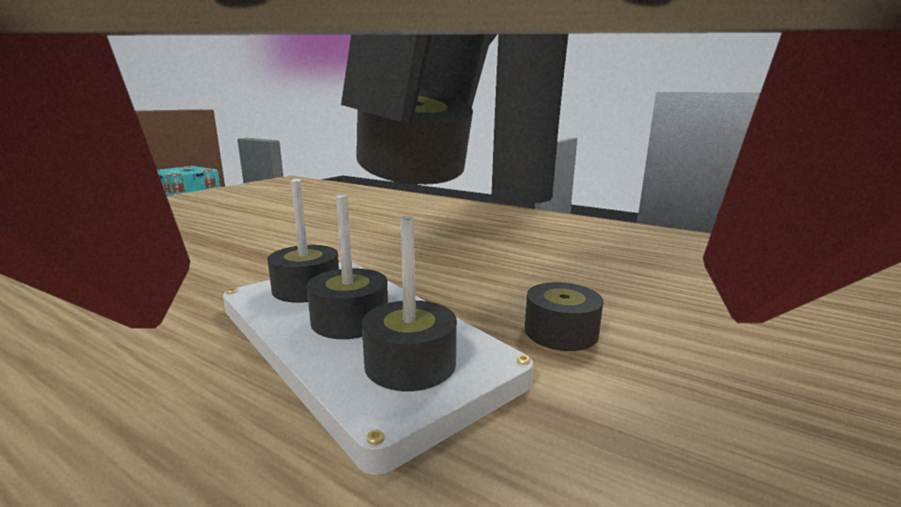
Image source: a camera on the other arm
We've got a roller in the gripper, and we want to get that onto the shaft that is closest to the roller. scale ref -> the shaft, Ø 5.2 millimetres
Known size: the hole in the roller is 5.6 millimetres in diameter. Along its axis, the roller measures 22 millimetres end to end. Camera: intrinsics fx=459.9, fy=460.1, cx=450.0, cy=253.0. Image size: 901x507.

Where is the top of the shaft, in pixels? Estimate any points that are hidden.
[407, 217]
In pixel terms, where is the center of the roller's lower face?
[411, 163]
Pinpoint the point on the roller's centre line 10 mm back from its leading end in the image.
[413, 136]
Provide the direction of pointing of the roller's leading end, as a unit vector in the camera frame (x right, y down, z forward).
[-0.13, 0.84, 0.52]
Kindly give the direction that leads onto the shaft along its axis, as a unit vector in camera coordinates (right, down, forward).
[-0.01, 0.95, 0.32]
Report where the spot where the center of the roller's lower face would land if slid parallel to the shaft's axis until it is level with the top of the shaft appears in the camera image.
[412, 218]
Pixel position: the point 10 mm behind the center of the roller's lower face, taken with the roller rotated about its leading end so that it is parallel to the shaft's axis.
[410, 135]
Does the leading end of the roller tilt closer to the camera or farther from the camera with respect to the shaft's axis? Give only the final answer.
Farther
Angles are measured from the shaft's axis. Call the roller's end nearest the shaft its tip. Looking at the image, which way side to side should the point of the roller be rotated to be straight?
Right
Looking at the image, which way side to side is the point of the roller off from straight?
Left
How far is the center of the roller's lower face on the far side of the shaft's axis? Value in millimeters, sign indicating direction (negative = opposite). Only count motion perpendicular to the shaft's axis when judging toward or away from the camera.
-2.6
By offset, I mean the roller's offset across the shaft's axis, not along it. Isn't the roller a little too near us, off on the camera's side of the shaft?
Yes
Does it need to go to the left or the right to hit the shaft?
left
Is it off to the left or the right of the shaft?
right
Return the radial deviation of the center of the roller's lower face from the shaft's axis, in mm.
3.2
